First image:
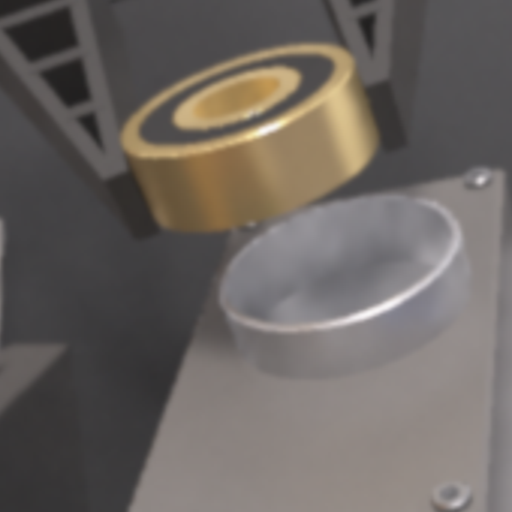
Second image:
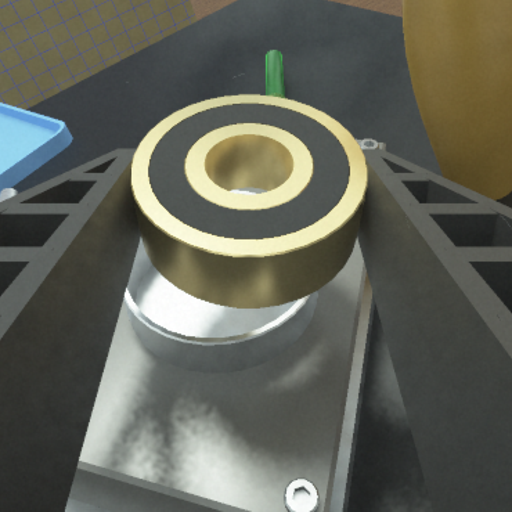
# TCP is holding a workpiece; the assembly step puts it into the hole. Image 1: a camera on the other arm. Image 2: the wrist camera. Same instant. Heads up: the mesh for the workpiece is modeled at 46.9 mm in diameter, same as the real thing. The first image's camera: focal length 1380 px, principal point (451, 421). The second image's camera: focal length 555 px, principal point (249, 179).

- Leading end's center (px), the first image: (265, 171)
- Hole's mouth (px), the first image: (337, 257)
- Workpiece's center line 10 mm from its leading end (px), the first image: (247, 124)
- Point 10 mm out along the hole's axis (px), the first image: (323, 214)
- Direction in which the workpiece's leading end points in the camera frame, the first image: [0.28, 0.80, 0.54]
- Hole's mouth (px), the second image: (218, 255)
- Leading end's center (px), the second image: (249, 216)
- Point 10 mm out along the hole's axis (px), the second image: (215, 228)
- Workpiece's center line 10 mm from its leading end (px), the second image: (249, 183)
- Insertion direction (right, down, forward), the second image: [0.04, 0.75, 0.66]
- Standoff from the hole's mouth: 20 mm
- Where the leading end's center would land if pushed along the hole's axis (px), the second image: (252, 274)
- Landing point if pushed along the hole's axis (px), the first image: (294, 256)

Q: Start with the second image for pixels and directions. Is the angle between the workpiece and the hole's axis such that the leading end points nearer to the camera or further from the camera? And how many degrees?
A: 3 degrees further

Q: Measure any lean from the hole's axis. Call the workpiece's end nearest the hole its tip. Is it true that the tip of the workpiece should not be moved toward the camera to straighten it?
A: No

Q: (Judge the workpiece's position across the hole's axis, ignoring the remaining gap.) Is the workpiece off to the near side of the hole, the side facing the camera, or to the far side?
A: near

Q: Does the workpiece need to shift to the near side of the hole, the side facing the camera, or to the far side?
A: far

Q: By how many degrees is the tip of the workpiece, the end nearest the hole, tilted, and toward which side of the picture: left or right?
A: 2° to the left

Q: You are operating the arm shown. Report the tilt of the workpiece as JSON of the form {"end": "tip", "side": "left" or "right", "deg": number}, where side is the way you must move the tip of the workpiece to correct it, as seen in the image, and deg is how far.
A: {"end": "tip", "side": "right", "deg": 2}

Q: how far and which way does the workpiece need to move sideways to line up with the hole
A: 8 mm left
